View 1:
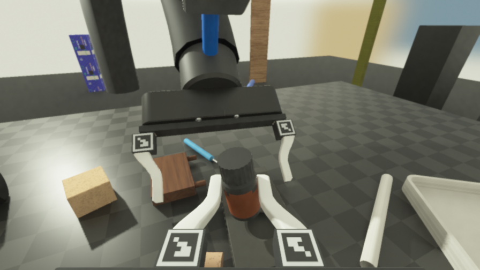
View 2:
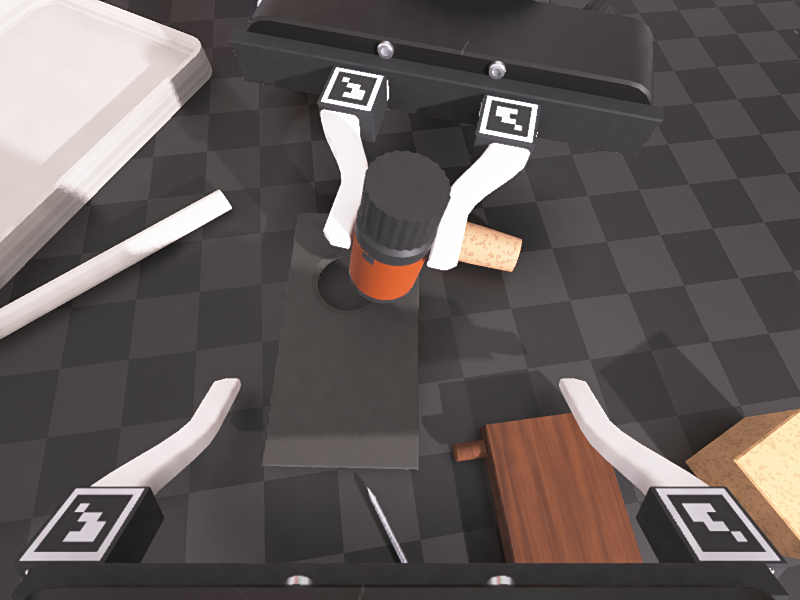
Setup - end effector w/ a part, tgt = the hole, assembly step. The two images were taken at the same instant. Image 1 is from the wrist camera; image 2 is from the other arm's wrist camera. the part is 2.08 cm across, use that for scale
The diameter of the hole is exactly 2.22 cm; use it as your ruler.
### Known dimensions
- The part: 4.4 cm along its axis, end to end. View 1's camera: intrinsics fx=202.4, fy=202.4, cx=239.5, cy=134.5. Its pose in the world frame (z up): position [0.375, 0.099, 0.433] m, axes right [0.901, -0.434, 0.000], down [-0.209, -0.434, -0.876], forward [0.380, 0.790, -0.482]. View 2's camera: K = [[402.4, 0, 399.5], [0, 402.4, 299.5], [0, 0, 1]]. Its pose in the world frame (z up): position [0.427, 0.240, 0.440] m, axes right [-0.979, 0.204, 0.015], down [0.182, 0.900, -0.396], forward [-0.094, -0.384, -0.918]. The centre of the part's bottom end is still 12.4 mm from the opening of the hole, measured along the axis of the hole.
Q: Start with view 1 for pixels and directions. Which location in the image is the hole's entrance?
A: x=263, y=223
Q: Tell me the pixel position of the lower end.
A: x=245, y=209
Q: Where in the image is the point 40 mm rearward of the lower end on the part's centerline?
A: x=235, y=163
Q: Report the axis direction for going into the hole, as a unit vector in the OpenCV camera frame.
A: [0.00, 0.88, 0.48]
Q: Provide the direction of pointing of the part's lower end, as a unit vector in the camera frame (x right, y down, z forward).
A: [0.15, 0.84, 0.52]
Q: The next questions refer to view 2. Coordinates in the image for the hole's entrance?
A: x=349, y=280
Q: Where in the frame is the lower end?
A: x=381, y=276
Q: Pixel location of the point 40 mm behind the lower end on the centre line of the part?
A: x=404, y=196
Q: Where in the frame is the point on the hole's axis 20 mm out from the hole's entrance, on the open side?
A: x=342, y=251
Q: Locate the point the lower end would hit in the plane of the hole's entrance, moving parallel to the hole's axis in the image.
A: x=382, y=292
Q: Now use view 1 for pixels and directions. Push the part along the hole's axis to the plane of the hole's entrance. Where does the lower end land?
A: x=245, y=221
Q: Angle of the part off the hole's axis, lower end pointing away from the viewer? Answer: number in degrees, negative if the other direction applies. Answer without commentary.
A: 4
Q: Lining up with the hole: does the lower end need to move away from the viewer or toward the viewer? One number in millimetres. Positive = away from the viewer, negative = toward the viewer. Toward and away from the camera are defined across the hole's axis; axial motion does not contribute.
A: 0
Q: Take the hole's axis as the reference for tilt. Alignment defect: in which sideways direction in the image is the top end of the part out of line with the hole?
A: Left
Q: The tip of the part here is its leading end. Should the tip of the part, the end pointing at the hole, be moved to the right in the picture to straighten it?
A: No
